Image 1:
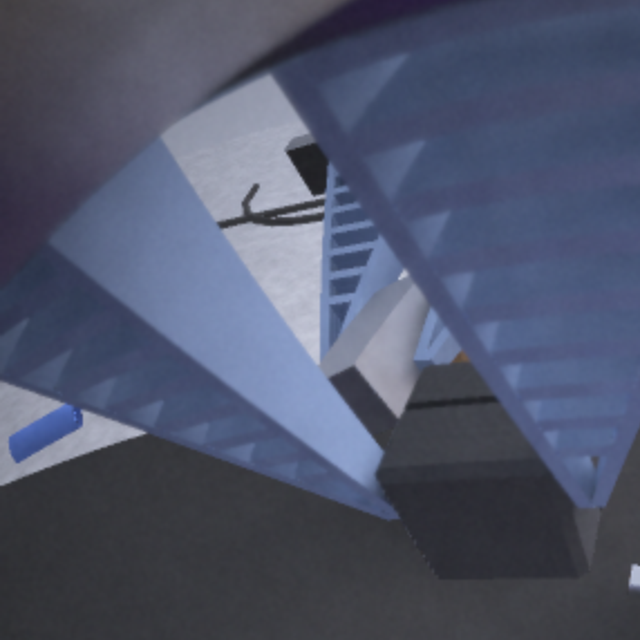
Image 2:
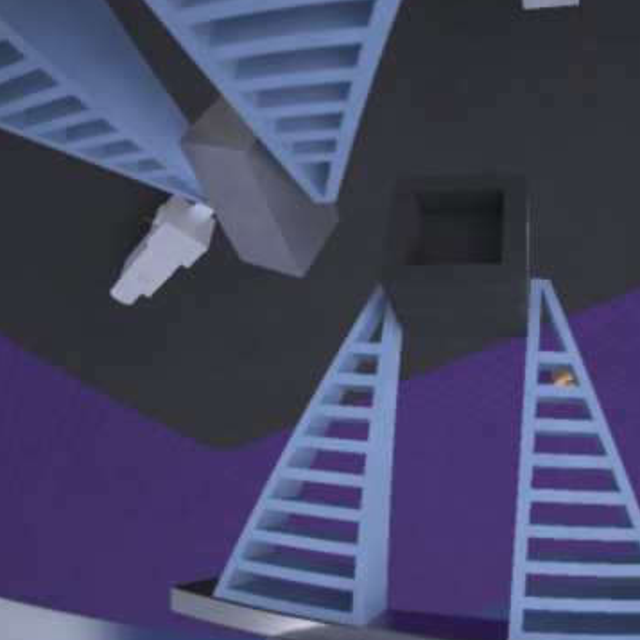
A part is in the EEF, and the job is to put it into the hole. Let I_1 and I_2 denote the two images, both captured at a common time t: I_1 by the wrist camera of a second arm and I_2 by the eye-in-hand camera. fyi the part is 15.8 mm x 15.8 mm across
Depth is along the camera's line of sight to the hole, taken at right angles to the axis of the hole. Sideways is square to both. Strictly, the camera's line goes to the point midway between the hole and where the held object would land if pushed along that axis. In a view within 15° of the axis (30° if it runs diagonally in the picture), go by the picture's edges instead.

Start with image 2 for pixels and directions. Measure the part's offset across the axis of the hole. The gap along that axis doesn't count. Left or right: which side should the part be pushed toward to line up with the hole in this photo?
right
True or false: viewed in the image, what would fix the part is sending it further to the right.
True
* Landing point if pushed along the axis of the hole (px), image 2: [296, 249]
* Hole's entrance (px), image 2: [455, 225]
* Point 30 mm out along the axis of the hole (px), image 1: [556, 319]
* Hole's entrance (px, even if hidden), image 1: [518, 422]
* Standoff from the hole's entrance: 3.4 mm
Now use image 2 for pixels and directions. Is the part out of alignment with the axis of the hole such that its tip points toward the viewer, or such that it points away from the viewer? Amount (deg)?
Toward, 1.1°
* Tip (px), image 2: [290, 239]
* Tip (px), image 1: [349, 407]
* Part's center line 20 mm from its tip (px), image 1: [393, 342]
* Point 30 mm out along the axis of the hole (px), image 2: [432, 112]
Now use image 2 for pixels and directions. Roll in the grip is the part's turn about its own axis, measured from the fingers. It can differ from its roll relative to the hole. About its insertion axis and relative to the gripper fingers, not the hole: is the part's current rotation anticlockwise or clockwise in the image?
clockwise
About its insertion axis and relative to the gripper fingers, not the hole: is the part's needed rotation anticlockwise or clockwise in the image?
anticlockwise
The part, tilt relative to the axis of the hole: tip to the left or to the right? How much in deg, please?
Left, 4.1°
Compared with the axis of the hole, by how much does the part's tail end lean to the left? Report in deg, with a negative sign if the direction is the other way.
-4.1
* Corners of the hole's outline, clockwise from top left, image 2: [414, 192], [504, 189], [501, 263], [403, 265]
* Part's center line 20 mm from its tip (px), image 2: [259, 170]
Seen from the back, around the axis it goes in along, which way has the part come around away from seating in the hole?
Clockwise
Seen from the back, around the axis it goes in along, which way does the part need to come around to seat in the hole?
Counterclockwise
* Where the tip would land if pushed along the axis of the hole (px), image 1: [343, 421]
